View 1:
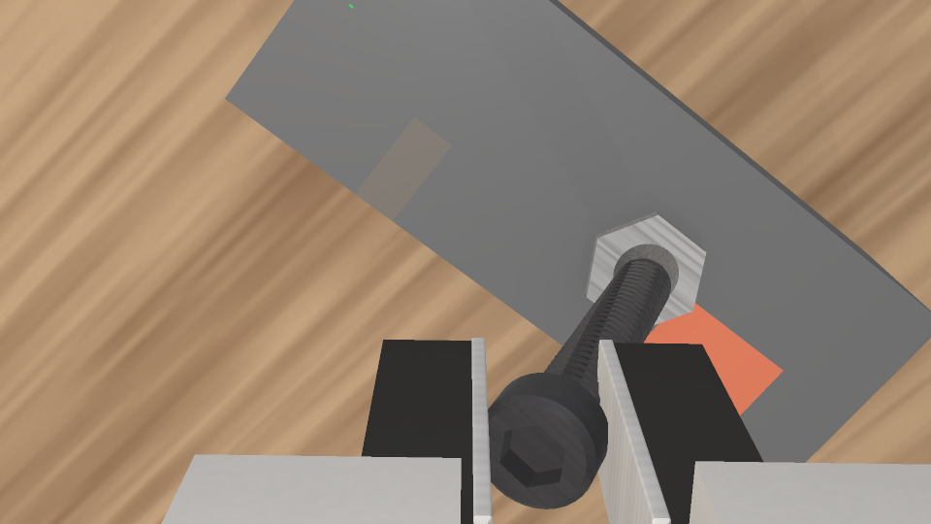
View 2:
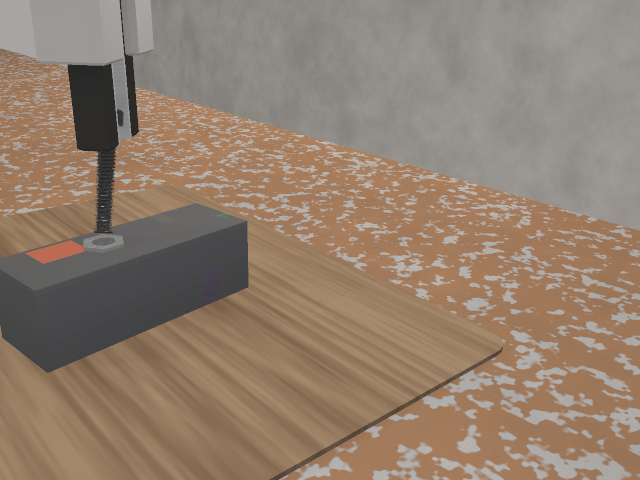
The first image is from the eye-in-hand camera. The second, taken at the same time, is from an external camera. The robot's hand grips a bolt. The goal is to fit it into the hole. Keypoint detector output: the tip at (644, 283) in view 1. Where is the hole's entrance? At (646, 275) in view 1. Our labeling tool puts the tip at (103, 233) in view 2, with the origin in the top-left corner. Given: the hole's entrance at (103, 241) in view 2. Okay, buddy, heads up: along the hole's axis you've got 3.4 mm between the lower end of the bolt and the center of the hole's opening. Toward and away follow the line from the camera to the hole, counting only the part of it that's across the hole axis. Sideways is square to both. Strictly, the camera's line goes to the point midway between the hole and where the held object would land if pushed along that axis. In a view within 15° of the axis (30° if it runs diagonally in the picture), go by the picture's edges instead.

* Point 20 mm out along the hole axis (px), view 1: (671, 329)
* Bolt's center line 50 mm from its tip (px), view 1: (536, 449)
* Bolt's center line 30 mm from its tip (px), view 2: (106, 161)
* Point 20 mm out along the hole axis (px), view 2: (98, 195)
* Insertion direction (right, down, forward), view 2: [-0.02, 0.93, 0.37]
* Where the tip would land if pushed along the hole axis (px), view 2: (104, 240)
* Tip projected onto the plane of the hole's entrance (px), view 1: (640, 275)
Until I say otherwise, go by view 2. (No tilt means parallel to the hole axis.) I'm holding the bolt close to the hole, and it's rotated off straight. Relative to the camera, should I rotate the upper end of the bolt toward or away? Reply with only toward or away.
toward
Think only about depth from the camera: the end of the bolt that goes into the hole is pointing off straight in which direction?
Toward the camera
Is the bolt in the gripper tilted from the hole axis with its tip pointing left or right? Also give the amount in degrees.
Left, 8.1°
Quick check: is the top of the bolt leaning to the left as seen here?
No.
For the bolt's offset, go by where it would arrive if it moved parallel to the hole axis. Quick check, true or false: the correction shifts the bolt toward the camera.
True
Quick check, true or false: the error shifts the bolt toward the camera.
False
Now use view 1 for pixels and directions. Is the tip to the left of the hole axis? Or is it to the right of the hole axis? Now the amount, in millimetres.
Left, 0.7 mm
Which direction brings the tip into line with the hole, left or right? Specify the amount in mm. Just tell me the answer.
Right, 0.7 mm
